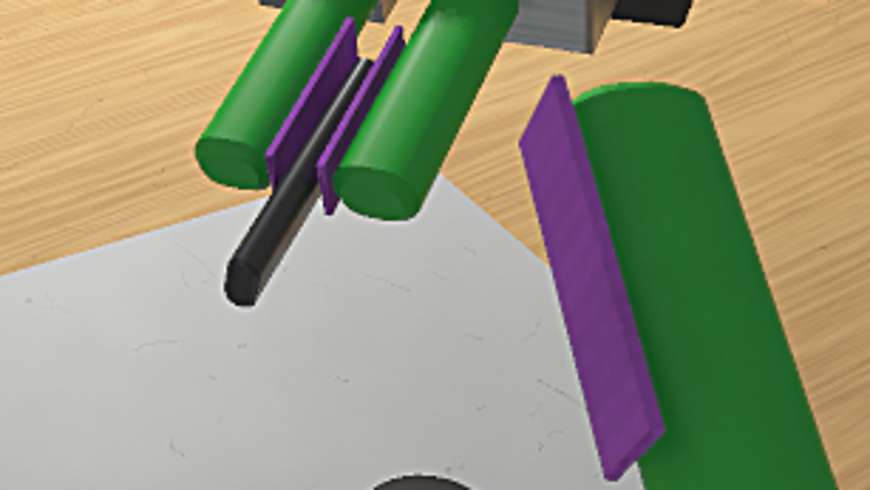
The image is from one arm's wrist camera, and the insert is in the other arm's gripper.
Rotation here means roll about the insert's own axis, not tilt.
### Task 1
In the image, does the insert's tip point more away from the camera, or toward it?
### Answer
toward

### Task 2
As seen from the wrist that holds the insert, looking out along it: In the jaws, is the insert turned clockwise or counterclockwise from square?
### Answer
counterclockwise
